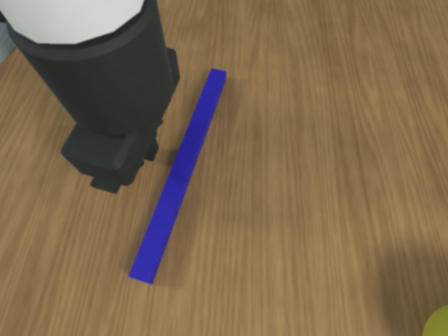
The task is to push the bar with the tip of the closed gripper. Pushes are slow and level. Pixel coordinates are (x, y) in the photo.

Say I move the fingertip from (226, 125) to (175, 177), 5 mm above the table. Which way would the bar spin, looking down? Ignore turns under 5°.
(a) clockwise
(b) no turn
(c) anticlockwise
b
